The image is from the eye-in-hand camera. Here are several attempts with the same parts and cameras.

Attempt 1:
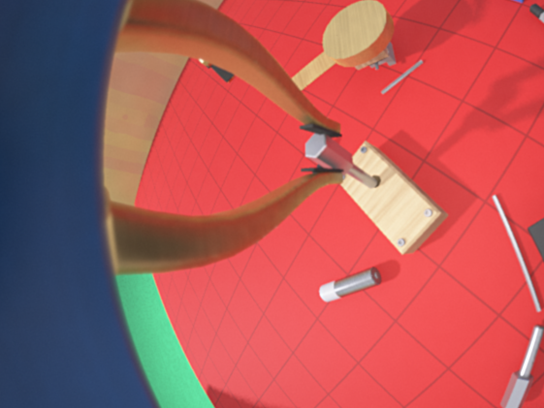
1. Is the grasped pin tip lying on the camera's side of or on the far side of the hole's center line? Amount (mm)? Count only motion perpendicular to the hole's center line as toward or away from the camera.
Camera's side, 0.8 mm
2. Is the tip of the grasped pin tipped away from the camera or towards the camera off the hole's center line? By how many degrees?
Towards, 3°

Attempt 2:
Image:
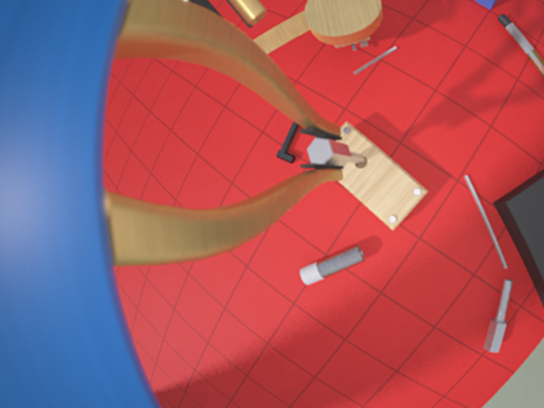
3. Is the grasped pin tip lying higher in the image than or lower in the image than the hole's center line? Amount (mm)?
Higher, 1.9 mm
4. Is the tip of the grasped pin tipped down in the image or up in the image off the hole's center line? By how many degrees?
Up, 5°

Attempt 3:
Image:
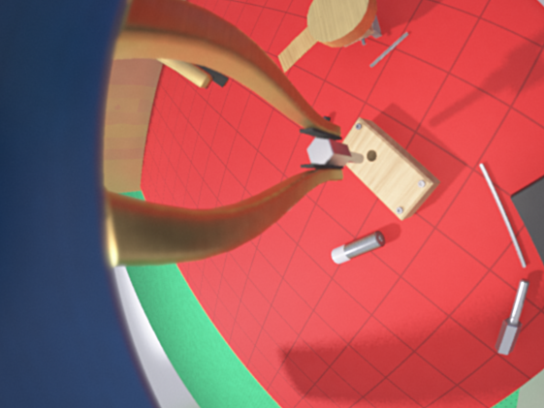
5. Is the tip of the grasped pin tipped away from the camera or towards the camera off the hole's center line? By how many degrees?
Away, 13°

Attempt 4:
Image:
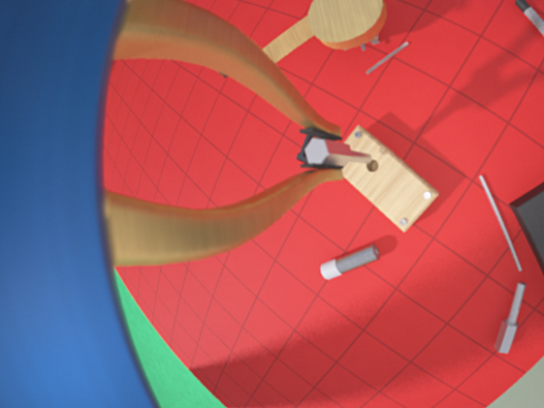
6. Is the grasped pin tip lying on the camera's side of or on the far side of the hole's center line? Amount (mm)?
Far side, 2.0 mm
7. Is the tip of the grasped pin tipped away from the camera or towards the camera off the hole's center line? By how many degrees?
Towards, 7°

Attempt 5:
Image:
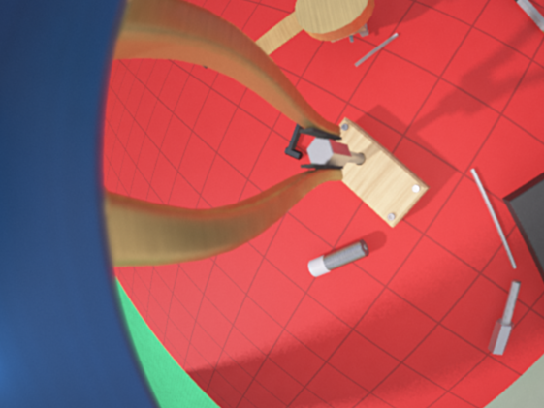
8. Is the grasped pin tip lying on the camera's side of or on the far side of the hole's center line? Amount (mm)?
0.0 mm
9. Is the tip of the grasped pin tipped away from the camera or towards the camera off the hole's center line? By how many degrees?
0°

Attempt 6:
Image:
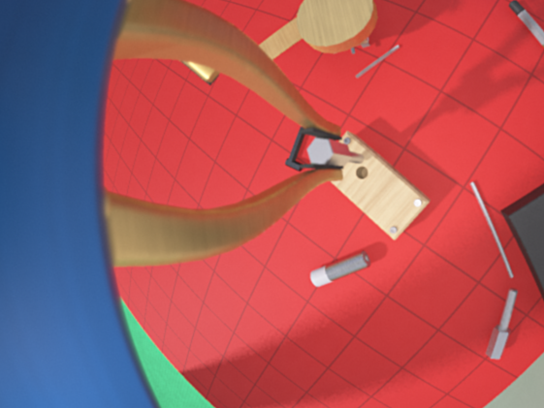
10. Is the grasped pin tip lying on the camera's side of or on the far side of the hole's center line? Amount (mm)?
Far side, 2.1 mm
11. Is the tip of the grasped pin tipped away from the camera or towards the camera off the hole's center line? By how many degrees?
Towards, 2°

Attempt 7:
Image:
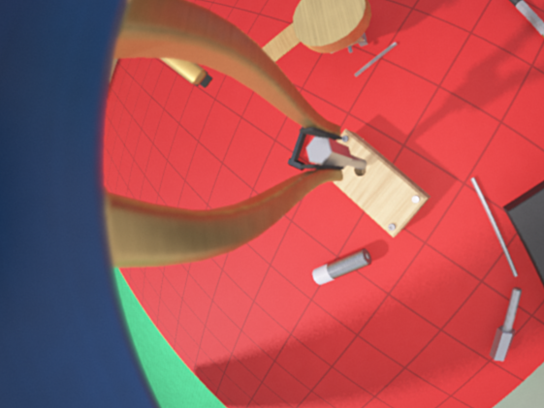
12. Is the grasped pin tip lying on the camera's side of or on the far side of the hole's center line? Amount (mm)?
Camera's side, 2.5 mm
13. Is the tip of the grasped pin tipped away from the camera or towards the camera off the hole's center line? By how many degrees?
Towards, 1°

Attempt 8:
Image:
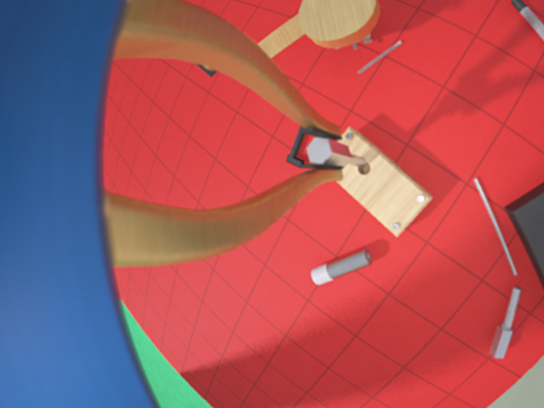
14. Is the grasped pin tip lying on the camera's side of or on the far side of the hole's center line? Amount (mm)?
Far side, 2.2 mm
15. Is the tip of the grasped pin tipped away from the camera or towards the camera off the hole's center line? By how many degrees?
Towards, 4°
